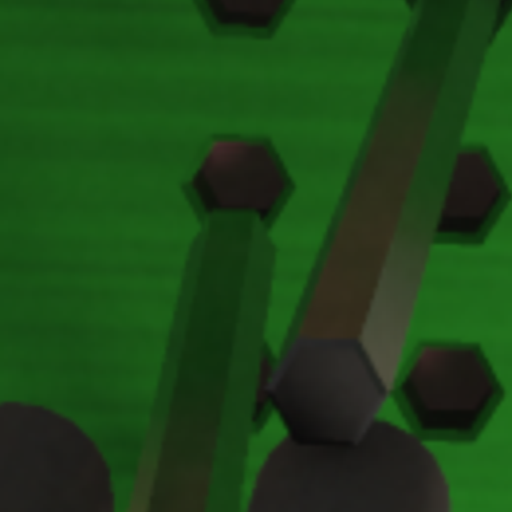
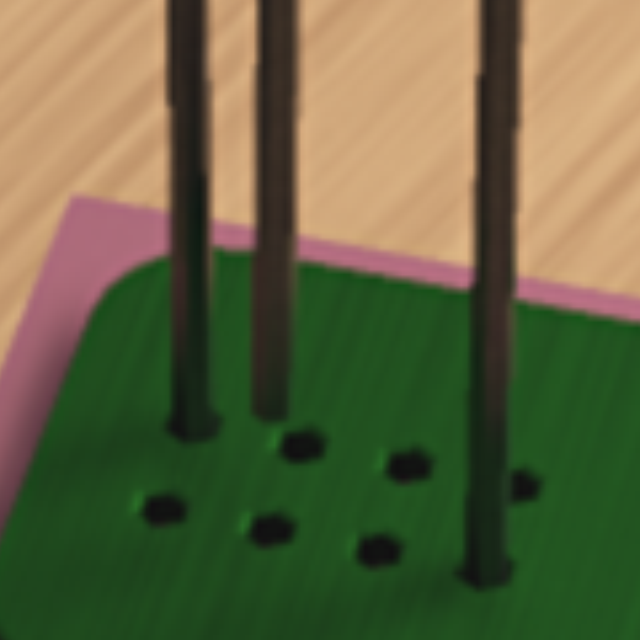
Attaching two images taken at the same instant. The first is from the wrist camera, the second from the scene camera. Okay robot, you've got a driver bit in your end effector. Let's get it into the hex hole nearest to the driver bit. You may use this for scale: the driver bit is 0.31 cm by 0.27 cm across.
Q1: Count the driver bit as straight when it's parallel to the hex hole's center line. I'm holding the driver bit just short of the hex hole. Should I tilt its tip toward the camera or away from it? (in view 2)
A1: Away from the camera.
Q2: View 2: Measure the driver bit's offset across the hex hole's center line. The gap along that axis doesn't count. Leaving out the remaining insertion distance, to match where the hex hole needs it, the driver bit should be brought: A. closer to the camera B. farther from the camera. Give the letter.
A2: A
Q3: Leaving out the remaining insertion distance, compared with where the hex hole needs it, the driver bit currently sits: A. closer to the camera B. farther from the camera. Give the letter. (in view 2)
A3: B
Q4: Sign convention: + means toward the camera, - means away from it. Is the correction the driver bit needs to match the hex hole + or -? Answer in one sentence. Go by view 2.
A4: The correction is +.
